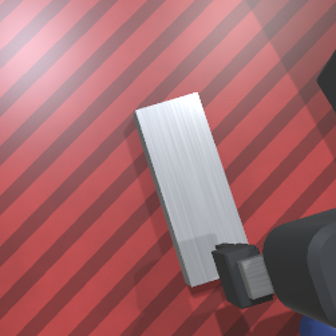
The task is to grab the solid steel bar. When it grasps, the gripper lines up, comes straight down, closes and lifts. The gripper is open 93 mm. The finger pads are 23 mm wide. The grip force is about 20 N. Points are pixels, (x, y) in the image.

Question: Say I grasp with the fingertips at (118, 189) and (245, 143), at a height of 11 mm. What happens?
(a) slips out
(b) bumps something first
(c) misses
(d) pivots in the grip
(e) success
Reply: e
